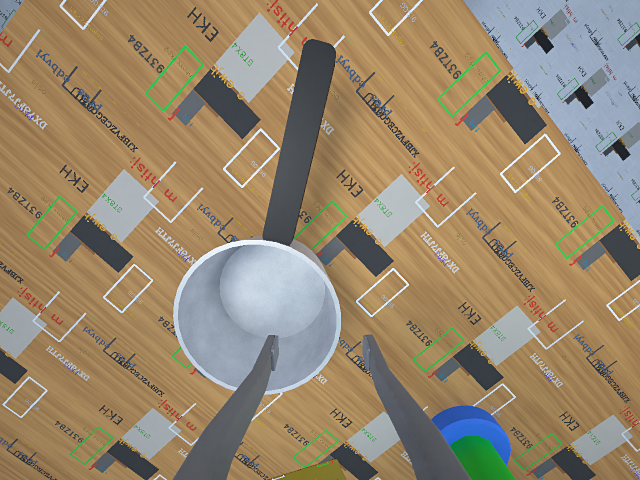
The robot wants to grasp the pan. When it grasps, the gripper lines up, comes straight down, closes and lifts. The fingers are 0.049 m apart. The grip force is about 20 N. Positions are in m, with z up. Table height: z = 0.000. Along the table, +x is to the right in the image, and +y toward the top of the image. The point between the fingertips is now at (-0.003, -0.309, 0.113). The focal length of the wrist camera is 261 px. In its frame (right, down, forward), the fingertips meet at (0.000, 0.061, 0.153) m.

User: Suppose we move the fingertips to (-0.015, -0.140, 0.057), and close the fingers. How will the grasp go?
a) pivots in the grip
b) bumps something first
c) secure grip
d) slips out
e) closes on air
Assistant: a

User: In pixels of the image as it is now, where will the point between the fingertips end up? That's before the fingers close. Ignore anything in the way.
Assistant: (302, 68)

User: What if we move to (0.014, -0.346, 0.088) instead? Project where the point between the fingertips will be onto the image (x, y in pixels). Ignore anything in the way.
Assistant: (345, 371)

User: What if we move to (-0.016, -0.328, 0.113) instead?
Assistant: (299, 373)

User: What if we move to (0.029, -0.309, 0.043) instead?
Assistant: (358, 296)

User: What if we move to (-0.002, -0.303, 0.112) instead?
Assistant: (323, 335)
